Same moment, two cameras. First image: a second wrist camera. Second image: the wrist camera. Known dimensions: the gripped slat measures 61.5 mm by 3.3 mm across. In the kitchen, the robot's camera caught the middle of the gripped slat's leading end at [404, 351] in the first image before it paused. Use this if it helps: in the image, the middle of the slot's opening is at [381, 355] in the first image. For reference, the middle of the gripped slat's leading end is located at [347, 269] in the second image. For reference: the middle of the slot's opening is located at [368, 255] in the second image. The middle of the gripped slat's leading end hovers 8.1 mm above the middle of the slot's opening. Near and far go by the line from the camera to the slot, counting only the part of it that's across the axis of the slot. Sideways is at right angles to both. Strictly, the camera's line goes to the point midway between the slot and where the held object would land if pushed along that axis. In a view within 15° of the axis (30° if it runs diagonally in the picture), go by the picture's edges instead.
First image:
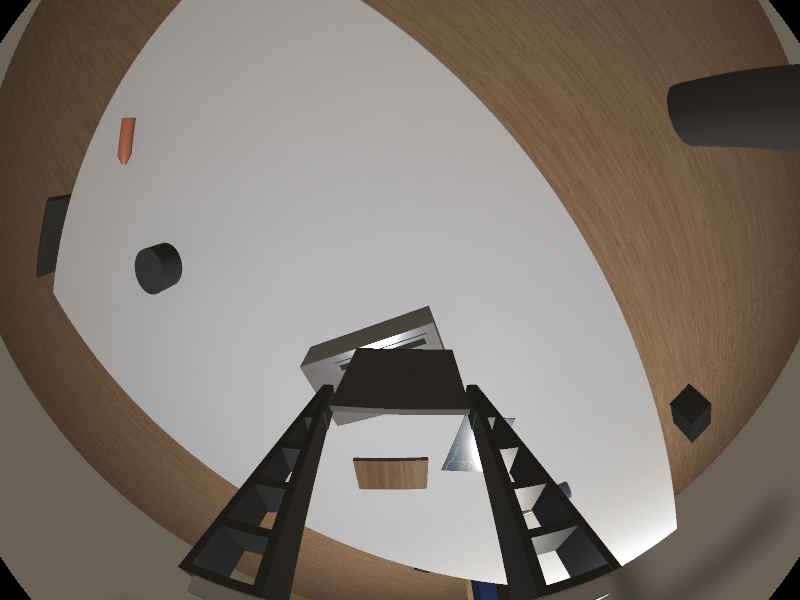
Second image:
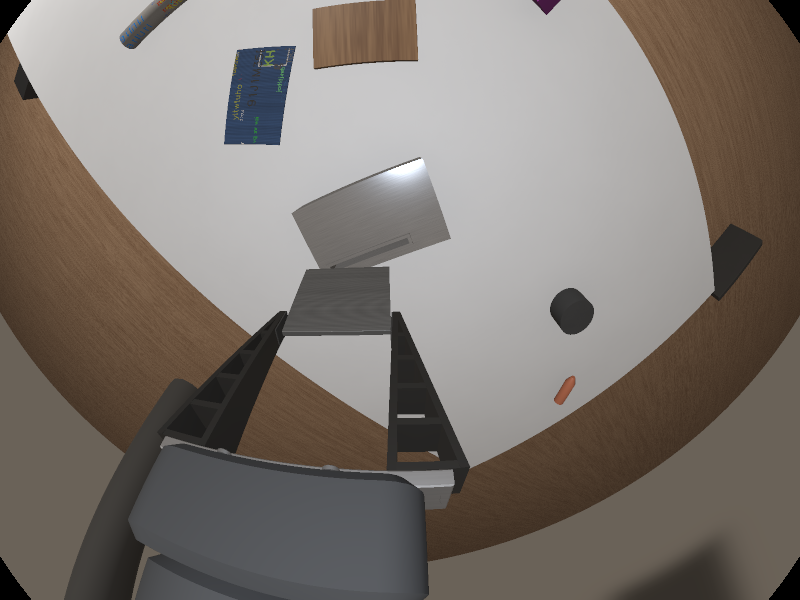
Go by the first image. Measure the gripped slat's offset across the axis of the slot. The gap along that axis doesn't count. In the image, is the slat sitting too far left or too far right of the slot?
Right

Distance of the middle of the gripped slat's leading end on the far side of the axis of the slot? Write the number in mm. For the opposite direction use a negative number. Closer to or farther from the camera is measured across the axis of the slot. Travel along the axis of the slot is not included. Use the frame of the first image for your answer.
-8.7

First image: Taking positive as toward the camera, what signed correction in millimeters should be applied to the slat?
-8.7 mm

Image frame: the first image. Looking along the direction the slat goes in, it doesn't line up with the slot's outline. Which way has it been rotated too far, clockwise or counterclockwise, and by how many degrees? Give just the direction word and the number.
clockwise 21

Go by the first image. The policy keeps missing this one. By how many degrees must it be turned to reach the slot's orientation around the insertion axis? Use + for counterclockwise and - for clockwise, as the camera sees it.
21°

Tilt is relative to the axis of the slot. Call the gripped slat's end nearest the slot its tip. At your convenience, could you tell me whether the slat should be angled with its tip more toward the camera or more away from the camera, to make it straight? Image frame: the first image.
Toward

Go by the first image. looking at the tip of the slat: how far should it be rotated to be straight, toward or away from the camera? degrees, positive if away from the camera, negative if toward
-7°

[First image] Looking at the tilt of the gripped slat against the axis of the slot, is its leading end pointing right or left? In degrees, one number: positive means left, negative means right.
-3

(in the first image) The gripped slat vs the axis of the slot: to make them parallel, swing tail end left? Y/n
no
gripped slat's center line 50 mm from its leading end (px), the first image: [400, 390]
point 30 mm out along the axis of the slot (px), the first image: [378, 381]
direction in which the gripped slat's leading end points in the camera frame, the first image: [0.05, -0.22, 0.97]
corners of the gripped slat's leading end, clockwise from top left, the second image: [306, 269], [389, 266], [389, 270], [307, 273]
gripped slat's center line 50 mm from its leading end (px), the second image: [338, 312]
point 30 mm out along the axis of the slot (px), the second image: [364, 271]
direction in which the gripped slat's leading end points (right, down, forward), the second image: [-0.05, -0.59, 0.80]
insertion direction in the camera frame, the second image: [0.00, -0.49, 0.87]
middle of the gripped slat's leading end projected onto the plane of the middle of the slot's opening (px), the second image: [348, 265]
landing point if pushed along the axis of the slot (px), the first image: [404, 345]

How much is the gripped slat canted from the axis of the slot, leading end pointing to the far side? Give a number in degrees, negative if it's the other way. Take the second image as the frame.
-6

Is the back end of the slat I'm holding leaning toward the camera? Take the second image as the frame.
No.
